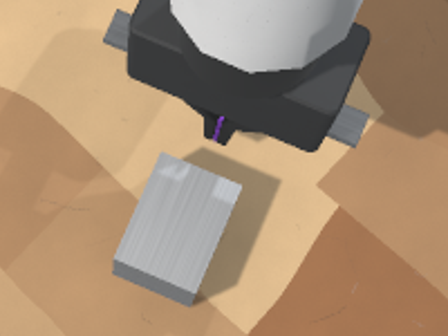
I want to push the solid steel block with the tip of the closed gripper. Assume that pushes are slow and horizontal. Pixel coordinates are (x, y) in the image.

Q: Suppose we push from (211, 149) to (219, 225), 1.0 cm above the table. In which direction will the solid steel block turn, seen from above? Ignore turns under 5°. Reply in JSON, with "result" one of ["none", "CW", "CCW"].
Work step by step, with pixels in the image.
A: In the image, it goes mostly down.
The center of mass is at (175, 231). Projected to the push's height, it's at (174, 235).
The push's line passes right of the center of mass.
Pushing down, right of the center of mass, turns it clockwise.
Answer: {"result": "CW"}
